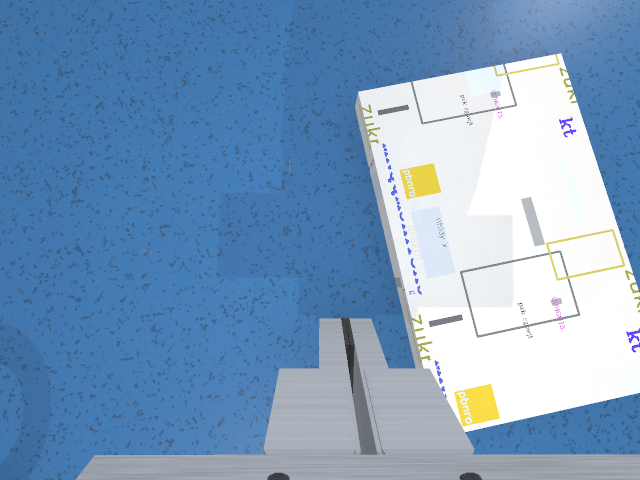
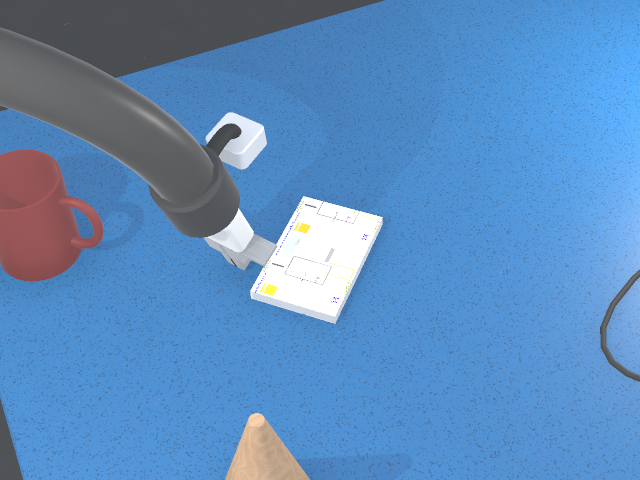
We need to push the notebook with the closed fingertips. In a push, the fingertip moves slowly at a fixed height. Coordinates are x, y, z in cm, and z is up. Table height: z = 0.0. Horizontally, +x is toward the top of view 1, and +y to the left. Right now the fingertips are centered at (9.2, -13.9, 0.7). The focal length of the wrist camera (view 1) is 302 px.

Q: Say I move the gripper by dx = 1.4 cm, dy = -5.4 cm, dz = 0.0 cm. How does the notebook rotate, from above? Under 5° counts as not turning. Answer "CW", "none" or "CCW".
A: CCW

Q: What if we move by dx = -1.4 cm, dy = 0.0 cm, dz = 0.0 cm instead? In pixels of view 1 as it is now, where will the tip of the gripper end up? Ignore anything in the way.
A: (344, 380)
